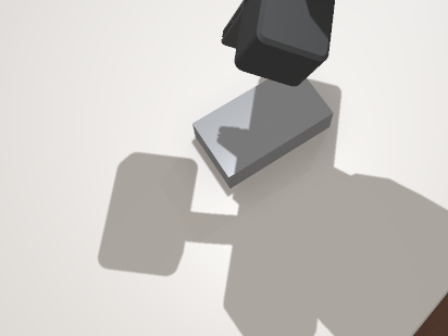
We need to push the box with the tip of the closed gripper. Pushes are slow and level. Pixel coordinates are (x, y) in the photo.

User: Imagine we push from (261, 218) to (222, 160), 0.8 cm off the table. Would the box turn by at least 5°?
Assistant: Yes.
